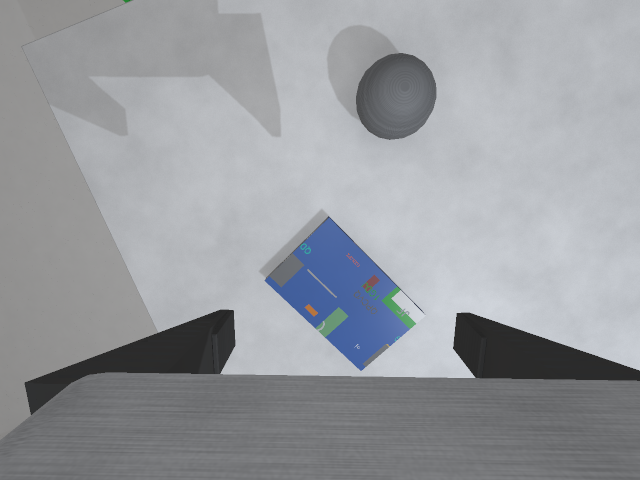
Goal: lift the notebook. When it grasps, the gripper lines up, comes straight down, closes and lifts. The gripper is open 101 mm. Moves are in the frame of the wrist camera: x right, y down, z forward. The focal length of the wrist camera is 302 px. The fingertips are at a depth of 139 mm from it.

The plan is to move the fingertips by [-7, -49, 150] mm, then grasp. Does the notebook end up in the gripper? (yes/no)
no

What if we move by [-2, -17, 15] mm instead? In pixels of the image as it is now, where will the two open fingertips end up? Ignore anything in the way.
[239, 285] and [437, 287]

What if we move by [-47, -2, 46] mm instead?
[180, 303] and [344, 305]

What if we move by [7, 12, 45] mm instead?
[267, 325] and [433, 327]

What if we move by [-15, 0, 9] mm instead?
[209, 322] and [415, 325]

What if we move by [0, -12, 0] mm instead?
[235, 301] and [454, 304]

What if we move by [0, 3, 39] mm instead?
[254, 312] and [425, 315]

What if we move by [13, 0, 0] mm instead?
[262, 327] and [482, 330]

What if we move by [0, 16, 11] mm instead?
[241, 352] and [444, 355]
